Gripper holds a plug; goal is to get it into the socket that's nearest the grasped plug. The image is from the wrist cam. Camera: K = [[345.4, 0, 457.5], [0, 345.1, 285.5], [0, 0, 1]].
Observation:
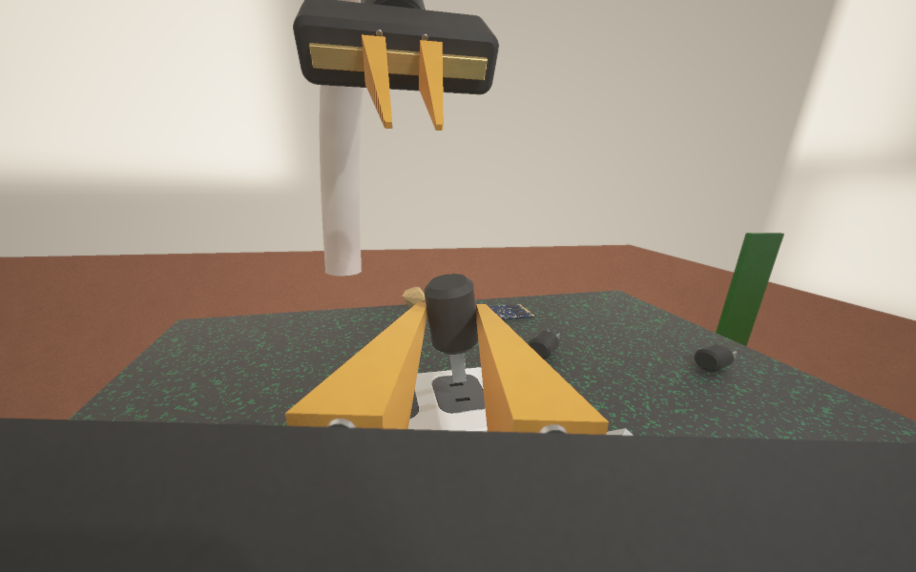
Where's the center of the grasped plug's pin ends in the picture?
[459, 373]
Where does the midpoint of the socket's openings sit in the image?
[459, 391]
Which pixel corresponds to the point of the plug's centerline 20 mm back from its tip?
[455, 338]
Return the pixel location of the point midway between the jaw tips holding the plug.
[451, 306]
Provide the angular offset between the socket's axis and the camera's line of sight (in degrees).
55.0
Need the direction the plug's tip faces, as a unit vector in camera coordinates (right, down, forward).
[0.11, 0.93, 0.36]
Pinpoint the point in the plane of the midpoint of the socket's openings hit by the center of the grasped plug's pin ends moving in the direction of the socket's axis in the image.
[458, 390]
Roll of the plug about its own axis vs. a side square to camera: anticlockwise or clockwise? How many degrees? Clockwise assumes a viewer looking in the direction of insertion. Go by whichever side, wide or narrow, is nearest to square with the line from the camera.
3.7° clockwise
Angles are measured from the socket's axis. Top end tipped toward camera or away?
toward
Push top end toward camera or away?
away
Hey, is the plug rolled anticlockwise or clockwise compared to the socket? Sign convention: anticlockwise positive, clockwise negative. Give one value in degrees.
-14.0
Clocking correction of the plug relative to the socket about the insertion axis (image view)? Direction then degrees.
CCW 14.0 deg
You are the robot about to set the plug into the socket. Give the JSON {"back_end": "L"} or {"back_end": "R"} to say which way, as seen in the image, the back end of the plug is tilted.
{"back_end": "L"}
